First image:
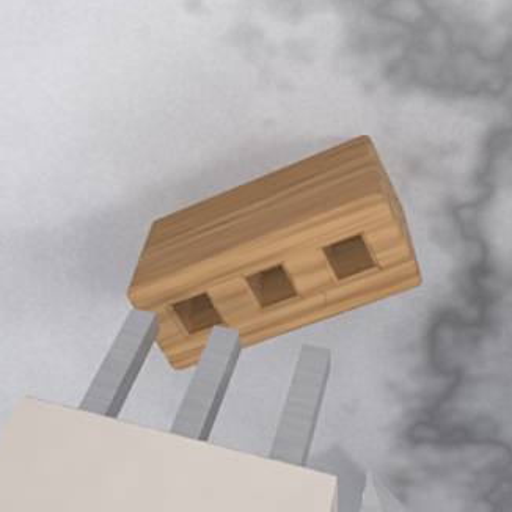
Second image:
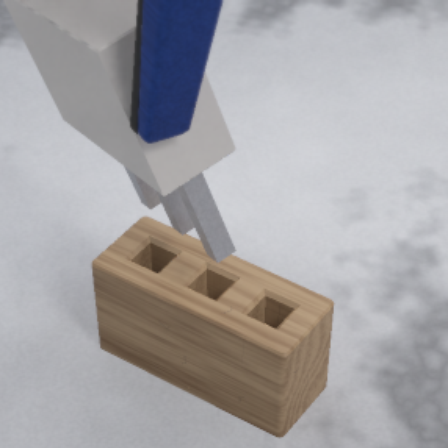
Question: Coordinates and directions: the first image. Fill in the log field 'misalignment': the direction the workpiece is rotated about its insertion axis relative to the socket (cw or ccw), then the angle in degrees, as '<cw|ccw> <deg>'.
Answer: cw 24

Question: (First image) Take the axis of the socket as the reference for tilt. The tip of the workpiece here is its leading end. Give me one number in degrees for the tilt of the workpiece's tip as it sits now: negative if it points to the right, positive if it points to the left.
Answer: -12°

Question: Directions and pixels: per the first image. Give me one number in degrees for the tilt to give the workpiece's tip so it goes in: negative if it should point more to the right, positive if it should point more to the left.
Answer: +12°

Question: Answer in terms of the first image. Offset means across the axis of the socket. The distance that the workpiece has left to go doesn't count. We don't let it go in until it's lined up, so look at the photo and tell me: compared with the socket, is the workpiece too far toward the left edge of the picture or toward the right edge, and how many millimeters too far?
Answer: Toward the left edge, 5.2 mm

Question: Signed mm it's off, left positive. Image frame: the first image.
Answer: 5.2 mm

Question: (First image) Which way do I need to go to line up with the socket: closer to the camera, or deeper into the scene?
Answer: Closer to the camera.

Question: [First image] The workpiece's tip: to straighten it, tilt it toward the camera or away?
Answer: Away, by 16°.
